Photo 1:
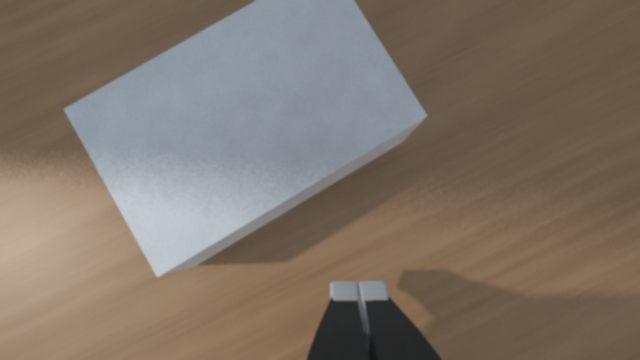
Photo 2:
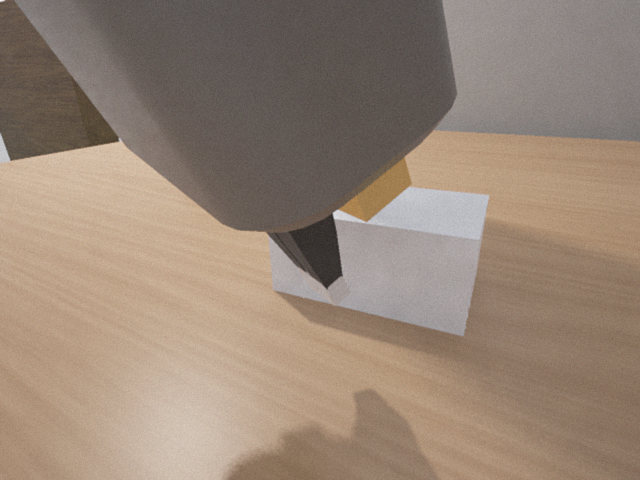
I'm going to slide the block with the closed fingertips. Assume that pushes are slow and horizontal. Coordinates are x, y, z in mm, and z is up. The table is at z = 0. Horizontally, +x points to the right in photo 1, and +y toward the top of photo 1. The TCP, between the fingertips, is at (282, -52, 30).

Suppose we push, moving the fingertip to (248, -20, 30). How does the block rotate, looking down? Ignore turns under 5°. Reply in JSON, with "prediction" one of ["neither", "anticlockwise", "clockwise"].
{"prediction": "clockwise"}

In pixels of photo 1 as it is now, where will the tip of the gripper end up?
(240, 182)
